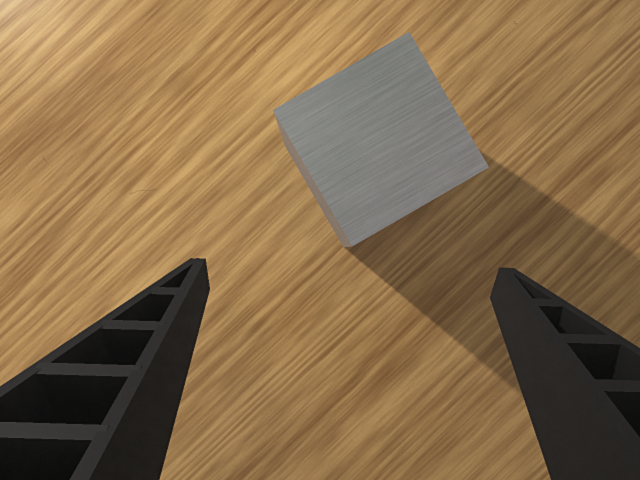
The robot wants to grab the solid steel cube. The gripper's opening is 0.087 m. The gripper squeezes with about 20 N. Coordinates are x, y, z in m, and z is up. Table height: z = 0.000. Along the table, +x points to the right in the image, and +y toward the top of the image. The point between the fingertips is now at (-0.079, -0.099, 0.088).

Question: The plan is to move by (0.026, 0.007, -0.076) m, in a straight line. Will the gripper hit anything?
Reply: No

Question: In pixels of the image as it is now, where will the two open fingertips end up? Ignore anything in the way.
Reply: (303, 250) and (487, 256)
